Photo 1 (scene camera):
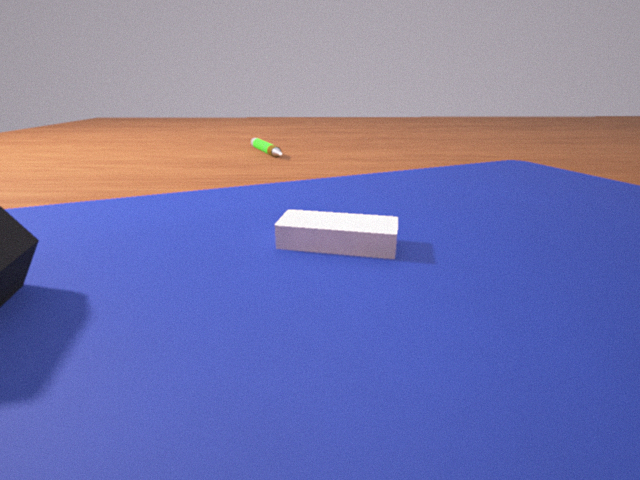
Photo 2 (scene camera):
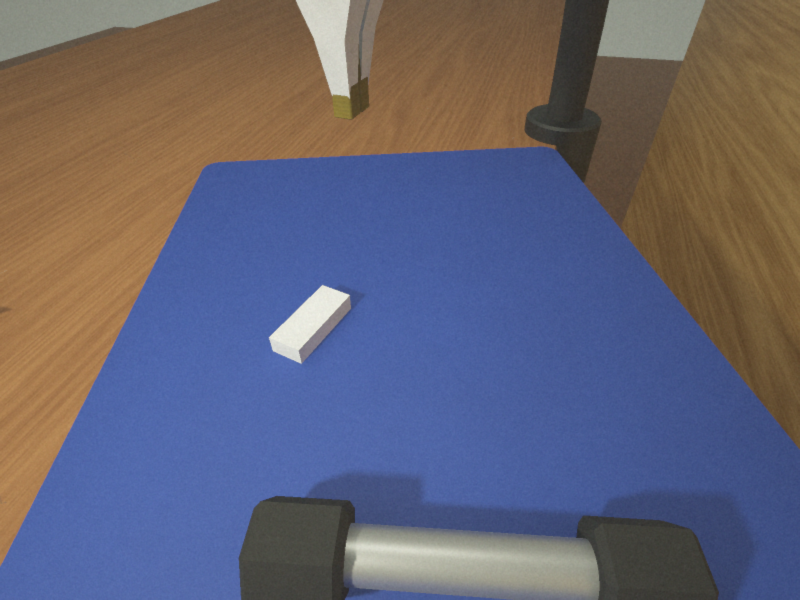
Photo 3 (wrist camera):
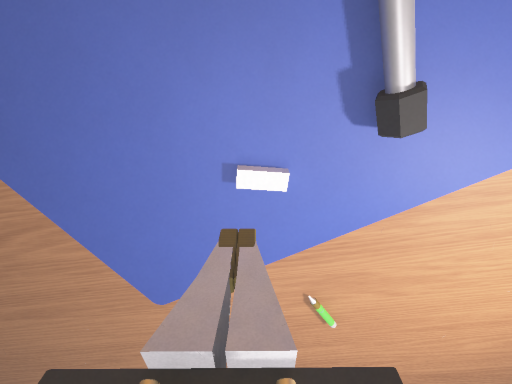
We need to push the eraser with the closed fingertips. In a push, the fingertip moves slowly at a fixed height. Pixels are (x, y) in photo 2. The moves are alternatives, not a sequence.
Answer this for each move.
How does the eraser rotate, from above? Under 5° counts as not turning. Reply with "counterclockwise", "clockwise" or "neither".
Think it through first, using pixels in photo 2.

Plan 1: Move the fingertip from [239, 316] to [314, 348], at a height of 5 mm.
Center of mass: [312, 322]
Looking along the push, its line passes 18 mm right of the center of mass.
Pushing on the right turns it counterclockwise.
Answer: counterclockwise

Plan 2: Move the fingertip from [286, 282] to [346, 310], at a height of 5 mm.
Center of mass: [312, 322]
Looking along the push, its line passes 23 mm left of the center of mass.
Pushing on the left turns it clockwise.
Answer: clockwise

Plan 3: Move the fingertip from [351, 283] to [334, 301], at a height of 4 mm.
Center of mass: [312, 322]
The line of the push goes through the center of mass.
That leaves almost no lever to turn it.
Answer: neither
